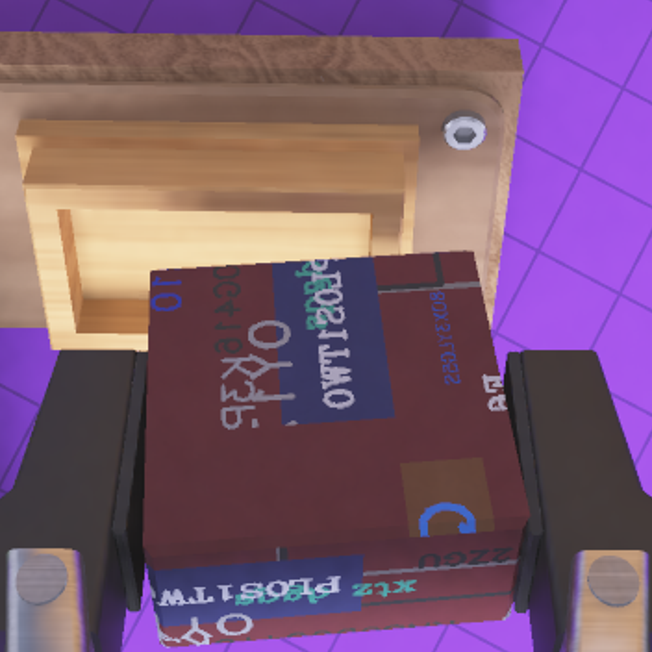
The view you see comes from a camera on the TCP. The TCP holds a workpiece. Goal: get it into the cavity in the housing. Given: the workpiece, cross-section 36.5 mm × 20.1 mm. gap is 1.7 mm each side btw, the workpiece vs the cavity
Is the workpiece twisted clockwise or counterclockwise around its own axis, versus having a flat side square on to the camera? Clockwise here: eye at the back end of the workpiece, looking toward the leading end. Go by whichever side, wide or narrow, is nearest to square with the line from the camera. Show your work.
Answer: Across its leading end, its midline runs from [164, 320] to [459, 300]
Square to the camera, that would run from [165, 324] to [459, 296]
So it's rolled about 3° clockwise
Answer: clockwise
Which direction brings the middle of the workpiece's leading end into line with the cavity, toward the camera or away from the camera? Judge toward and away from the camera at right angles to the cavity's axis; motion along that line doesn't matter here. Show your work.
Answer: Leading end at [312, 310], cavity at [218, 275]
Gap along the axis ≈ 14.7 mm
Pushed straight in, it lands at [315, 221]
Its miss has a component of 59.9 px toward the camera
Scale that way ≈ 5.42 px/mm
Offset = 59.9 / 5.42 = 11.1 mm
Answer: away
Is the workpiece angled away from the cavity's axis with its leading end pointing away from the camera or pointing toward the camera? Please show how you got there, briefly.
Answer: If it were straight, the workpiece would be seen about 49° from end-on
It's seen about 53° from end-on
Its back end leans 53 - 49 = 4° away from the camera, so its leading end points toward the camera
Answer: toward
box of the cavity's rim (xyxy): [56, 209, 372, 337]
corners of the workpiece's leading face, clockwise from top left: [158, 269], [464, 250], [453, 347], [170, 366]
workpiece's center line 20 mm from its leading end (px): [326, 462]
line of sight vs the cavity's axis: 48°
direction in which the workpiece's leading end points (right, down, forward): [-0.08, -0.64, 0.76]
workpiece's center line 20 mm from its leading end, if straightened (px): [309, 456]
